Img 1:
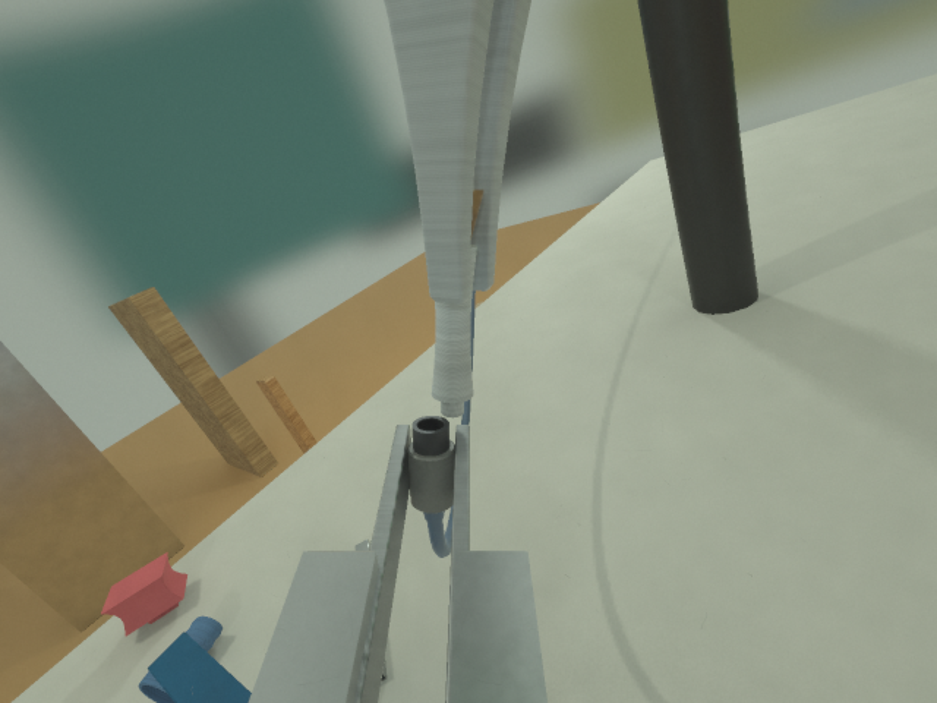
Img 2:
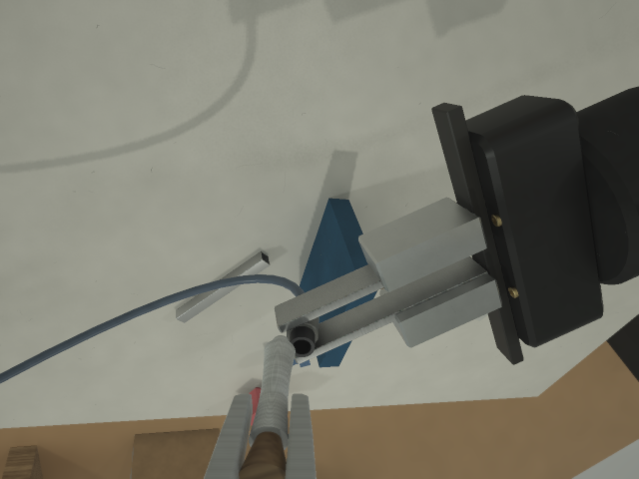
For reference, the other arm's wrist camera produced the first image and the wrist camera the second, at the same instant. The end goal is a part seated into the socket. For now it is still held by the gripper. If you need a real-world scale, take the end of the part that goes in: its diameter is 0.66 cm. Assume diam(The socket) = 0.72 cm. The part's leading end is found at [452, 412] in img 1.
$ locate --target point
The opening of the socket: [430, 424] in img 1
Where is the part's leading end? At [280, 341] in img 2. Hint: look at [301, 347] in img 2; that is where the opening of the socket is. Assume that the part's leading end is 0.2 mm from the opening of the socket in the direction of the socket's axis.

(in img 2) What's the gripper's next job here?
Shift the part 8 mm right and 2 mm farther from the camera. Then slide it straight in.
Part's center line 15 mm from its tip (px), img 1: [452, 362]
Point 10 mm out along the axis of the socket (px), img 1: [429, 389]
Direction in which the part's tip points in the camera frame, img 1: [-0.02, 0.94, 0.33]
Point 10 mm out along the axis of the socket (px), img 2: [300, 365]
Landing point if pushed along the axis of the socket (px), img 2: [281, 341]
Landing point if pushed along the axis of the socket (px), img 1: [452, 413]
